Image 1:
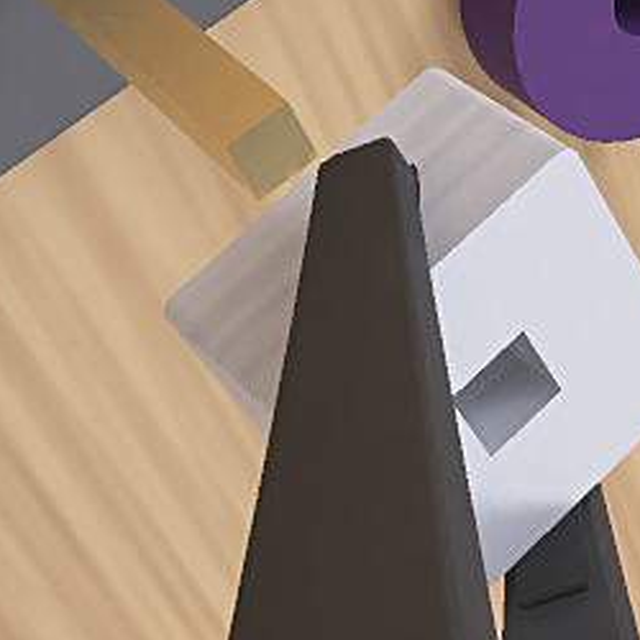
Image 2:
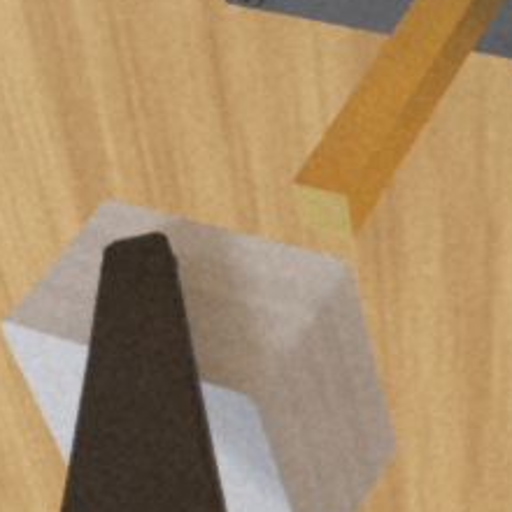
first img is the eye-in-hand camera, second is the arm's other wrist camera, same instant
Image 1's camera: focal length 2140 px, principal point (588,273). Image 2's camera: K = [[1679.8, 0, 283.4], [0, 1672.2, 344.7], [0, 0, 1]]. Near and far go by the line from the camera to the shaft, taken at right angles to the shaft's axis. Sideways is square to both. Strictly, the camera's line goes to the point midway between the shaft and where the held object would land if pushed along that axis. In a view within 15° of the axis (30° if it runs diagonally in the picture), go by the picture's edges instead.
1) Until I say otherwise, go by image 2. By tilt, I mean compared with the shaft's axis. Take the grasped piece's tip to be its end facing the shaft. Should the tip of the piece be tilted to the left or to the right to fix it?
The tip should be tilted to the left.
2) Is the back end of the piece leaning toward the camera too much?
No
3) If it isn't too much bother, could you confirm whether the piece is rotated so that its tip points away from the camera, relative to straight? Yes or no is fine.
No
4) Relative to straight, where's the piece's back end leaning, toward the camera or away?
It's leaning away from the camera.
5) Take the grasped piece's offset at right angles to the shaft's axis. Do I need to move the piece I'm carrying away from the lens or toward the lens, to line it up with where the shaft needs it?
I need to move it away from the lens.
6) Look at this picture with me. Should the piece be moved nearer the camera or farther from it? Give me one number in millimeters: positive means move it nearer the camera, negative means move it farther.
-3.8 mm
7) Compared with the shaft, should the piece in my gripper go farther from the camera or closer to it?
It should go farther from the camera.
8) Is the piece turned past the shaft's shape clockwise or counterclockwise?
counterclockwise
